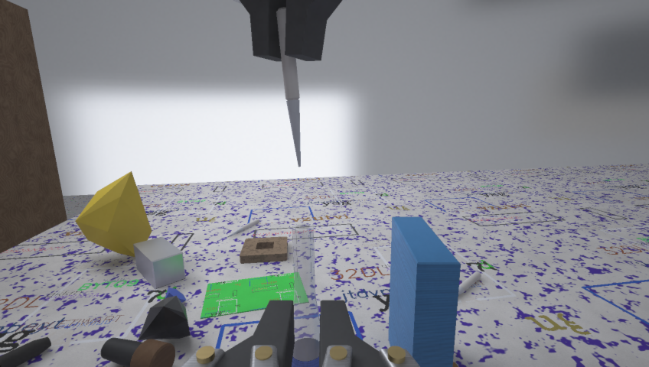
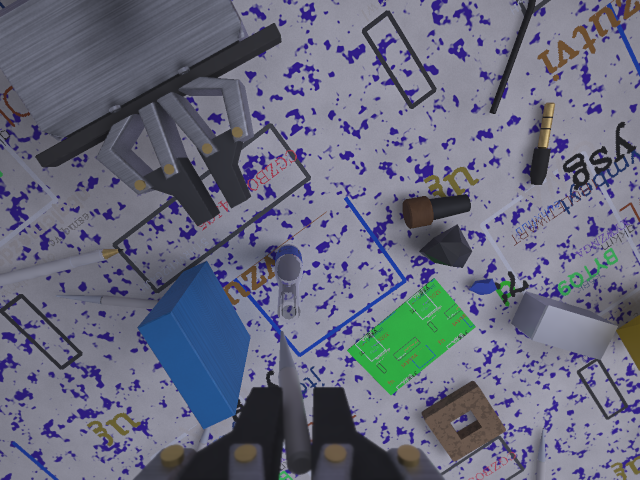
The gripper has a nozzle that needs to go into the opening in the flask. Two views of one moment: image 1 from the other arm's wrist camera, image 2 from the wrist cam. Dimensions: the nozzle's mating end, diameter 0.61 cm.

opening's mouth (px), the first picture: (302, 226)
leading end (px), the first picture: (299, 166)
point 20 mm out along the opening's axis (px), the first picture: (301, 188)
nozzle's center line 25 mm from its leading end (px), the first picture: (294, 112)
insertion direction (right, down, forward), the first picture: [0.01, 0.98, 0.21]
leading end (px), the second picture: (282, 332)
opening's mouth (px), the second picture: (288, 312)
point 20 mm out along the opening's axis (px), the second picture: (288, 331)
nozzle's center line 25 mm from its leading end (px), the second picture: (286, 365)
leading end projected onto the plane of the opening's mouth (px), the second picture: (283, 301)
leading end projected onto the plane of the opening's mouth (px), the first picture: (301, 231)

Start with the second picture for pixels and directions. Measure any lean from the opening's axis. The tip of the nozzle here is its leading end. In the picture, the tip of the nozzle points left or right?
left

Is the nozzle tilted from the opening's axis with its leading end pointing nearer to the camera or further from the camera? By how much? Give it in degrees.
0°

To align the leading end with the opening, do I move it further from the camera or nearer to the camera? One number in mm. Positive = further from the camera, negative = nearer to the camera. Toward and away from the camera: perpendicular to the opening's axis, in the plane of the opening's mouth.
5.4

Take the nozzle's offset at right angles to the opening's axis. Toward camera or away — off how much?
5.4 mm toward the camera.

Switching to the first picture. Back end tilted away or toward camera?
away
